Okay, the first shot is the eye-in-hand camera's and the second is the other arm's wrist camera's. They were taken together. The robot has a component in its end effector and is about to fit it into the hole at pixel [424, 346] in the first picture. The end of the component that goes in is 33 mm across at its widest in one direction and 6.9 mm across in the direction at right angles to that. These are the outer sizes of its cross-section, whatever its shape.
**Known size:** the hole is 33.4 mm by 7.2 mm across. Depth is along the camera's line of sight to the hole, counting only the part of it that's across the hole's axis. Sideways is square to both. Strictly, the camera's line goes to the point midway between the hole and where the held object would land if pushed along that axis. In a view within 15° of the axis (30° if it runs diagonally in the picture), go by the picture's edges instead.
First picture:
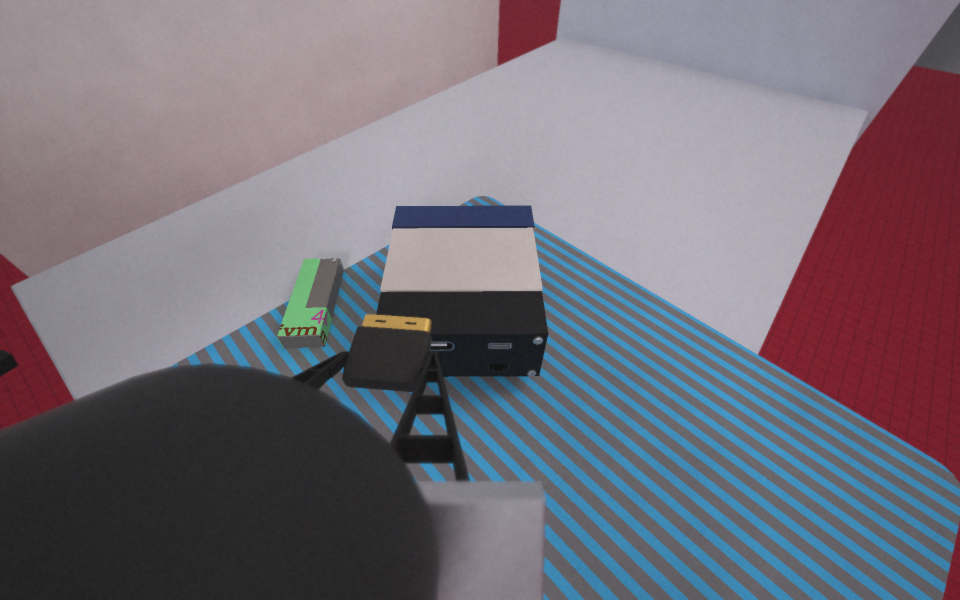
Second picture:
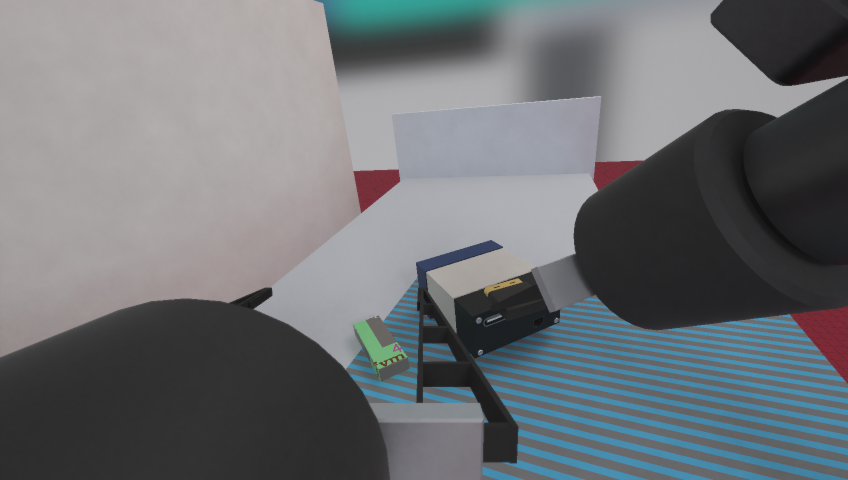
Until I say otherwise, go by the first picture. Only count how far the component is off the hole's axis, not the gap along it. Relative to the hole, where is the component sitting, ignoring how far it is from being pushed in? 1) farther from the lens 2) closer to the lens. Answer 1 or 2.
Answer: 2

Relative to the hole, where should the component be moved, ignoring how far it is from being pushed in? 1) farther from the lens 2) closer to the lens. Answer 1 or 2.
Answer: 1

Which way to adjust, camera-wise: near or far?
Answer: Far.

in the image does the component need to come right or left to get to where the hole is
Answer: right

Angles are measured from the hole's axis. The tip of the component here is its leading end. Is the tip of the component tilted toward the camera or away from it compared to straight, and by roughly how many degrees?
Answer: Toward the camera, 4°

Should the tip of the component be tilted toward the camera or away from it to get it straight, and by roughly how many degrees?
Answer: Away from the camera, 4°

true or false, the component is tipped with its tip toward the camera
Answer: true

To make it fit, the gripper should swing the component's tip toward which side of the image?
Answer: Left

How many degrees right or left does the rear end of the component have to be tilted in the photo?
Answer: 5° right.
